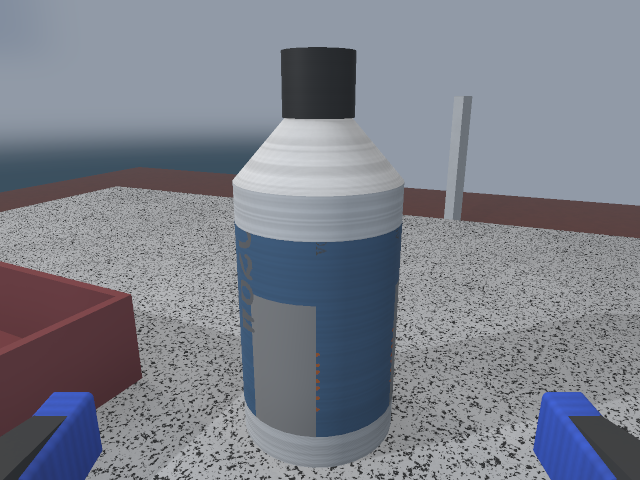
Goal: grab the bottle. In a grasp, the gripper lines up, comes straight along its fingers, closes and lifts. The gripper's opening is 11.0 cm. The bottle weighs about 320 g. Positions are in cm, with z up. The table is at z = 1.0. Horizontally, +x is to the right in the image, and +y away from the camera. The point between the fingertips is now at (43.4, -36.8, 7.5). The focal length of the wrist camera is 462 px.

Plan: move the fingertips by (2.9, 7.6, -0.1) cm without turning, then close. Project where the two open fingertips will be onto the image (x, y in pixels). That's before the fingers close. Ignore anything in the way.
(254, 300) and (523, 300)

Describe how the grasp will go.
A finger hits the bottle on the way in.
